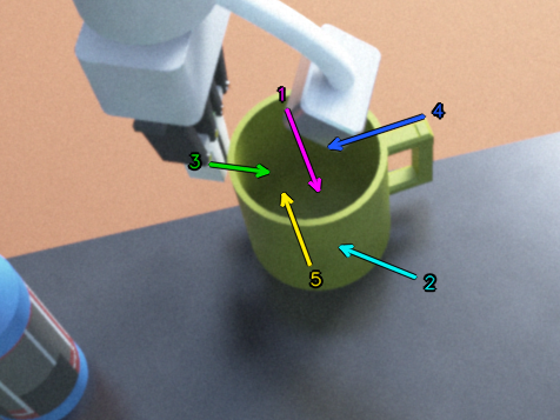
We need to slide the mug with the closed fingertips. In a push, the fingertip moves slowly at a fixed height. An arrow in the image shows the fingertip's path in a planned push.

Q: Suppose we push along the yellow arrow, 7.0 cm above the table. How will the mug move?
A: It slides, and turns clockwise by about 25° (seen from above).
